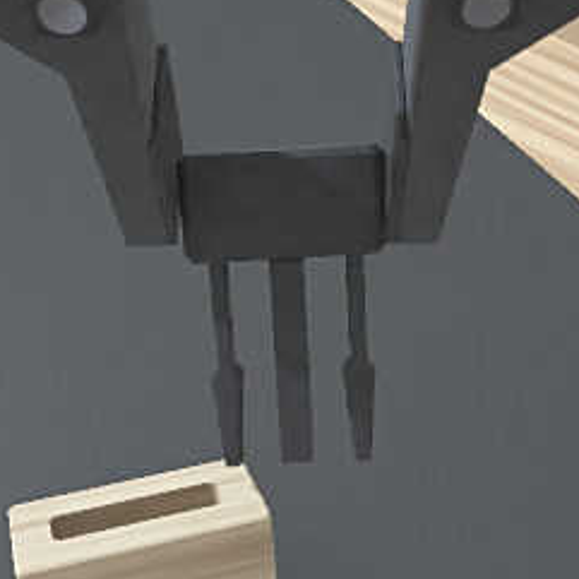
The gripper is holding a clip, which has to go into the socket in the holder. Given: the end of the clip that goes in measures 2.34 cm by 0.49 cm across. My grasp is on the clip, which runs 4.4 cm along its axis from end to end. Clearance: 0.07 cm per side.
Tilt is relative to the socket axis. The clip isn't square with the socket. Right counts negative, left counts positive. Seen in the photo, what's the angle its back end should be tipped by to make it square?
2°
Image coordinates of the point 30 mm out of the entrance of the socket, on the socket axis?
(104, 320)
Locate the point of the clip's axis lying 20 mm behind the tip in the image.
(290, 324)
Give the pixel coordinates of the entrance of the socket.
(136, 510)
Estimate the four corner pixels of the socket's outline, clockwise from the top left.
(48, 517), (214, 480), (225, 503), (52, 542)
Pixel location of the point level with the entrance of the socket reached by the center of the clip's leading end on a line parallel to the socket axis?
(299, 480)
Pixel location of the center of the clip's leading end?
(298, 457)
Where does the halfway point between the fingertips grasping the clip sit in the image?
(282, 195)
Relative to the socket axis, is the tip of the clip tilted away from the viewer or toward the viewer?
toward
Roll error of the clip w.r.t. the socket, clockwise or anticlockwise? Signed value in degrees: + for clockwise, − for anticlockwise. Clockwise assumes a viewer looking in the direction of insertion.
18
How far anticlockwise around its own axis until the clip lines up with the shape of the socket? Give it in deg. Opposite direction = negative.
18
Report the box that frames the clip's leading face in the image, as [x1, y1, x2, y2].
[225, 448, 371, 467]
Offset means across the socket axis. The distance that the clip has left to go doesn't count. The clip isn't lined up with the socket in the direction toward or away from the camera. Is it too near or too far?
Too far
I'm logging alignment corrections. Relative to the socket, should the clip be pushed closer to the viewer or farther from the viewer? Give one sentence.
It should be pushed closer to the viewer.
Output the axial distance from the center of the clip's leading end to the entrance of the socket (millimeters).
4.0
